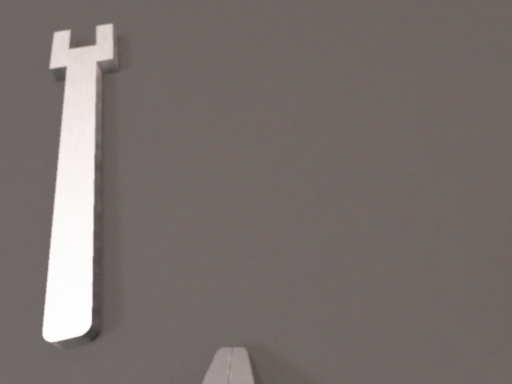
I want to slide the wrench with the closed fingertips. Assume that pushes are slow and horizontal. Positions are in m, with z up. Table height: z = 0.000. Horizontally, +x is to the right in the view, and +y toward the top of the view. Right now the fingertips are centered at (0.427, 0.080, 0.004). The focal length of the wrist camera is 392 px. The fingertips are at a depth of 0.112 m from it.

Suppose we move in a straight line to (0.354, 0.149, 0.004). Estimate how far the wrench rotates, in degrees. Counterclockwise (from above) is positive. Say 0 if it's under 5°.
-18
